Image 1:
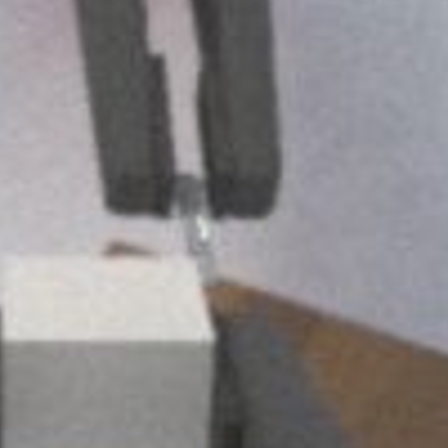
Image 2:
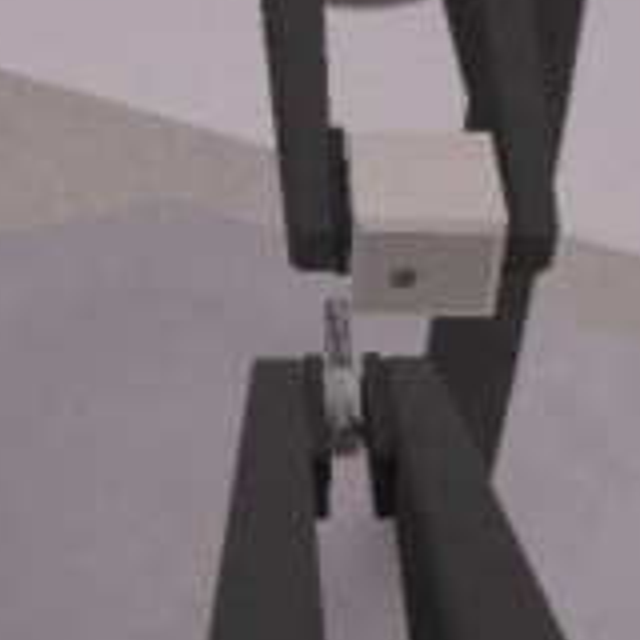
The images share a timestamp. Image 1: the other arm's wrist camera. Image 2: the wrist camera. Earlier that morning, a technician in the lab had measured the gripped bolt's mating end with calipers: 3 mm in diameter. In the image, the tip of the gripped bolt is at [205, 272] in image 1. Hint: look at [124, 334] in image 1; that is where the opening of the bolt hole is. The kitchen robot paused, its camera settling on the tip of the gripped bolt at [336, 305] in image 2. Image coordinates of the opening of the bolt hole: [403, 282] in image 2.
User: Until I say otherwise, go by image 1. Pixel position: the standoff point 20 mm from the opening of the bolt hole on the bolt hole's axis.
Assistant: [114, 259]
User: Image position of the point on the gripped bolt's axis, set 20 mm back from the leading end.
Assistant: [189, 202]
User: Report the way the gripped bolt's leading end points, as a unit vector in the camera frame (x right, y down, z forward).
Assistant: [0.00, 0.46, -0.89]
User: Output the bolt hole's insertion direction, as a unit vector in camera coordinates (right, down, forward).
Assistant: [0.00, 0.45, -0.89]
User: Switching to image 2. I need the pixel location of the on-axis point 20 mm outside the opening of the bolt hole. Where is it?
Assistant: [415, 390]
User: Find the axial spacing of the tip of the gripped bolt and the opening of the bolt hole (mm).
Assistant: 8.5 mm
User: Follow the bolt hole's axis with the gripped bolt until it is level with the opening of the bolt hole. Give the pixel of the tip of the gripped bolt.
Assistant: [333, 261]
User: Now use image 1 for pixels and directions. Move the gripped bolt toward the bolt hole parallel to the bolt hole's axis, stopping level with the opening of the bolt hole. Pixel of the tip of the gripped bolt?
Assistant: [214, 305]
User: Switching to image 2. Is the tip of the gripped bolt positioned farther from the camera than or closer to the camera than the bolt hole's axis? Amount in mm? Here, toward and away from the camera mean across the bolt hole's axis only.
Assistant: Closer, 4.5 mm
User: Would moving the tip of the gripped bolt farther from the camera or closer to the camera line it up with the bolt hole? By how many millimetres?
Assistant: Farther, 4.5 mm
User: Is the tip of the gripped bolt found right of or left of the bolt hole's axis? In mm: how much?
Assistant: Left, 8.7 mm
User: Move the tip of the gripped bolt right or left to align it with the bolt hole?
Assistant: Right
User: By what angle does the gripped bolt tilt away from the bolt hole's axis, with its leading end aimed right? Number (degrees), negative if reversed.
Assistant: 0
